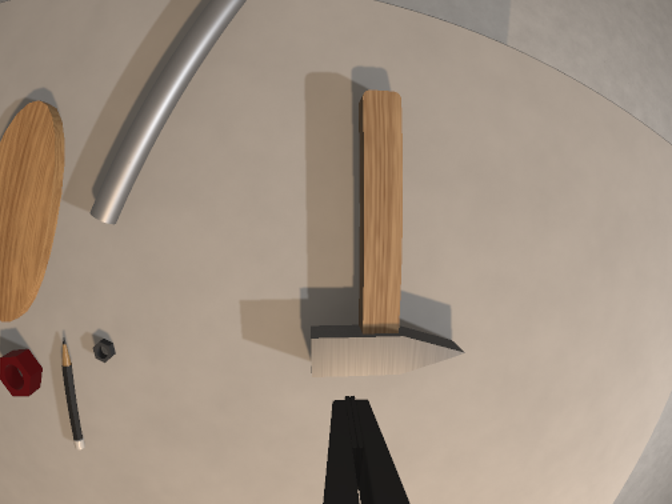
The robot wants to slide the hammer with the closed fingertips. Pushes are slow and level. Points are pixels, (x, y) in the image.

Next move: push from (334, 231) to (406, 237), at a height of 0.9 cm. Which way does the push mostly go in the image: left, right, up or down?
right

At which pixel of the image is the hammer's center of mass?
(373, 337)

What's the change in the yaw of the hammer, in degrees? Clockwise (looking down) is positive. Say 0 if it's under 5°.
27
